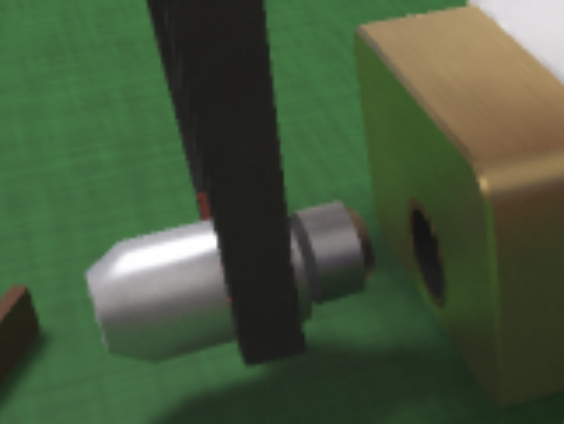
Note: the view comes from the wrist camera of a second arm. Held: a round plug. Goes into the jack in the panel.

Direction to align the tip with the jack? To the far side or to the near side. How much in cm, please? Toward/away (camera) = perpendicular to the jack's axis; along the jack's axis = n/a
Unclear from this view: probably between 0.50 cm to the near side and 0.80 cm to the far side. I'd look again from closer, or from another side.
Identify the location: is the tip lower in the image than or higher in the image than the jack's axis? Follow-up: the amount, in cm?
higher, 0.48 cm
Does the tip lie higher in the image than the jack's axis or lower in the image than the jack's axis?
higher
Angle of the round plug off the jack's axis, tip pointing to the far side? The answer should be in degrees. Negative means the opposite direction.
1.9
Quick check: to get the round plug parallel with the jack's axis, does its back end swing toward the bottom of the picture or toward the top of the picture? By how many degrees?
up, 1.1 deg
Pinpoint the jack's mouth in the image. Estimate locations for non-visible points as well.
(426, 253)
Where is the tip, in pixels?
(363, 243)
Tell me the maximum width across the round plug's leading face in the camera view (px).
65 px
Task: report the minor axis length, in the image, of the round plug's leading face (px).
15 px
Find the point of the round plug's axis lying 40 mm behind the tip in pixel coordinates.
(149, 299)
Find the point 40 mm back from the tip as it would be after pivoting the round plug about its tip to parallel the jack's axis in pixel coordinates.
(147, 295)
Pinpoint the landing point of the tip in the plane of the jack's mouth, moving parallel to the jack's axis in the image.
(424, 228)
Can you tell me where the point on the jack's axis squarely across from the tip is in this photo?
(366, 268)
